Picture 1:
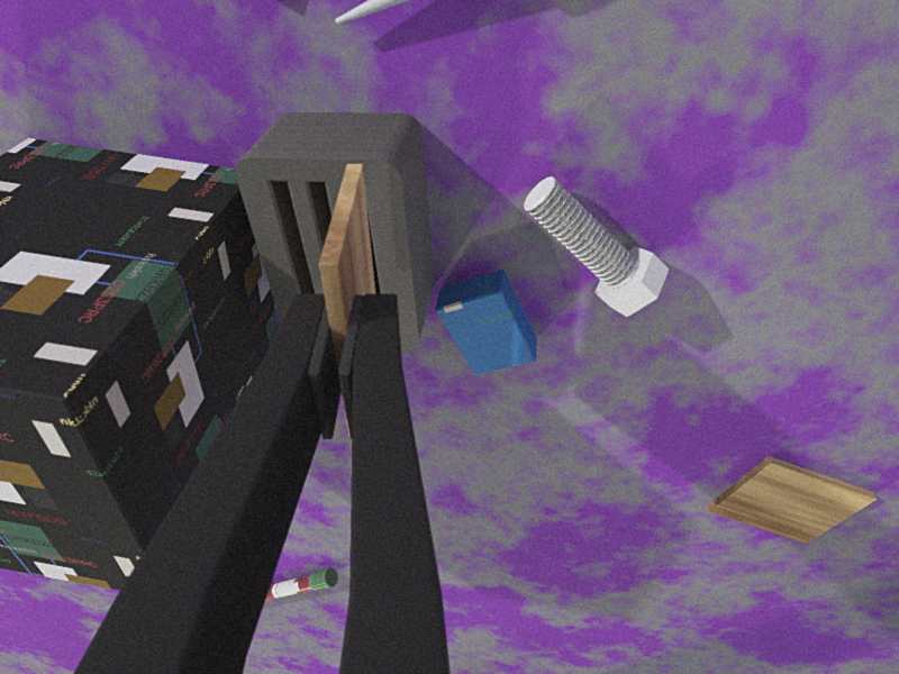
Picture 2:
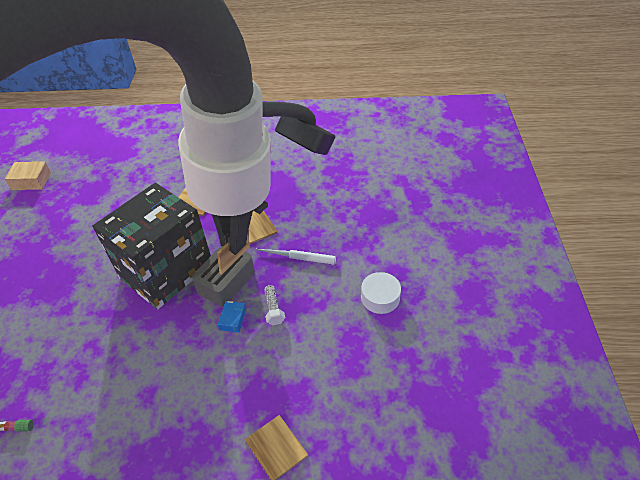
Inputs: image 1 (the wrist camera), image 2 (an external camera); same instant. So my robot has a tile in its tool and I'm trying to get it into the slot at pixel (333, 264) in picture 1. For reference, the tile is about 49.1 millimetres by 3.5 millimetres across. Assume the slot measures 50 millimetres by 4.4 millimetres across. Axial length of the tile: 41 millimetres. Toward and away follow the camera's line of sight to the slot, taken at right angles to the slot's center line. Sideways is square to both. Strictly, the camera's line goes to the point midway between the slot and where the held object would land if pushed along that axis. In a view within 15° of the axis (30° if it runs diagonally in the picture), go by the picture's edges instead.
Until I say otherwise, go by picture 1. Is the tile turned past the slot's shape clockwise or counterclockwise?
clockwise
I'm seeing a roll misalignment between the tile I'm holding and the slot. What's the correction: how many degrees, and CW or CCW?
3° CCW
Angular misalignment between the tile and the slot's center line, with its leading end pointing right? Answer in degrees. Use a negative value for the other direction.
-7
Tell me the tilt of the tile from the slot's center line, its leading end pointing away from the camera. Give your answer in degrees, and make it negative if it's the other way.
4
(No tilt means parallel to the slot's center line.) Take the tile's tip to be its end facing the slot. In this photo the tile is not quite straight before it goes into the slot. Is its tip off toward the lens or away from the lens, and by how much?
Away from the lens, 4°
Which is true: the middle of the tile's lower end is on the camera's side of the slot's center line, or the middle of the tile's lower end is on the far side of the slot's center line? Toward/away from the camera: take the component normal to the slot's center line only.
Camera's side
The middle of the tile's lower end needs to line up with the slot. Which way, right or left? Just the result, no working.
Left
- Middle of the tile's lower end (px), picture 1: (364, 252)
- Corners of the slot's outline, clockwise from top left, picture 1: (307, 183), (324, 183), (354, 331), (340, 330)
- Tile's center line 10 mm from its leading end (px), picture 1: (360, 275)
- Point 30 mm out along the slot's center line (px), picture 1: (298, 334)
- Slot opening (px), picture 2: (222, 266)
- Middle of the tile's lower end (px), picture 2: (234, 260)
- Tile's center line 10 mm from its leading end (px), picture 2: (234, 255)
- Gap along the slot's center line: 8 mm
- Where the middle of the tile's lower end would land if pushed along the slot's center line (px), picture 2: (235, 264)
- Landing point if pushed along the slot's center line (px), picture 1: (372, 235)
